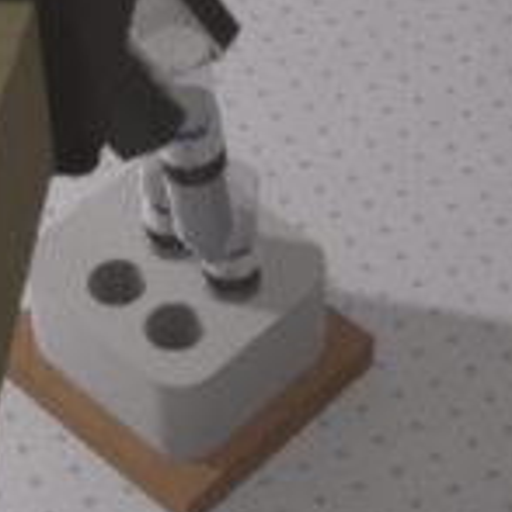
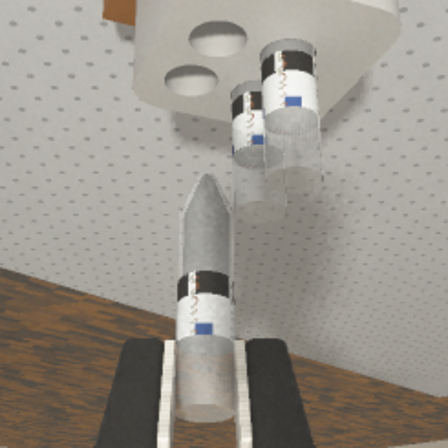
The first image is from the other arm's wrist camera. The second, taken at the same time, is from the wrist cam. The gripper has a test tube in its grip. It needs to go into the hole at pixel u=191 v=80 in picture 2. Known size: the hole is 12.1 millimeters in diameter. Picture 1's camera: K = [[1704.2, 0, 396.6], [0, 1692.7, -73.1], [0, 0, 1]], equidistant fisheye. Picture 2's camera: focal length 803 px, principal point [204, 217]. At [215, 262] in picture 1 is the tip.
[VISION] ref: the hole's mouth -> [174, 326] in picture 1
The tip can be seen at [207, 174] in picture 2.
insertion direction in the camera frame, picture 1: [-0.05, 0.77, 0.64]
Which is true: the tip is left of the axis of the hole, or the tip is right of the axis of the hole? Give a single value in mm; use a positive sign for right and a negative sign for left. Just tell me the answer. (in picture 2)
+3.6
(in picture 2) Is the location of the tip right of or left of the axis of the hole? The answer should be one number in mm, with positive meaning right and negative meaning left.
+3.6
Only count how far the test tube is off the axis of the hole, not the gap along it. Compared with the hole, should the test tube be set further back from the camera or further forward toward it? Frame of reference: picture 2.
Further forward
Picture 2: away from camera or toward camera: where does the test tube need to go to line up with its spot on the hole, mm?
toward camera, 7.7 mm
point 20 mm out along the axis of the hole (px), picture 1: [169, 262]
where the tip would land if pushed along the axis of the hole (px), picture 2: [207, 99]
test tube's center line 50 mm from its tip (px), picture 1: [175, 67]
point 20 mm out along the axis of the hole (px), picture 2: [190, 159]
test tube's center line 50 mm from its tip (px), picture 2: [204, 392]
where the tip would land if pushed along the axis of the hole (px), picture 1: [218, 325]
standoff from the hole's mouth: 19.5 mm
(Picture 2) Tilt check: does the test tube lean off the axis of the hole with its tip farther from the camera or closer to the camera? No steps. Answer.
farther
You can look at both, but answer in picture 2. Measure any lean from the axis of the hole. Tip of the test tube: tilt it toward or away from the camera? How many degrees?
Toward, 6°
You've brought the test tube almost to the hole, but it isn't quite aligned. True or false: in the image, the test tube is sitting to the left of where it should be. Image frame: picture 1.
False
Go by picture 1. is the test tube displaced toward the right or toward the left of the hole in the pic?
toward the right
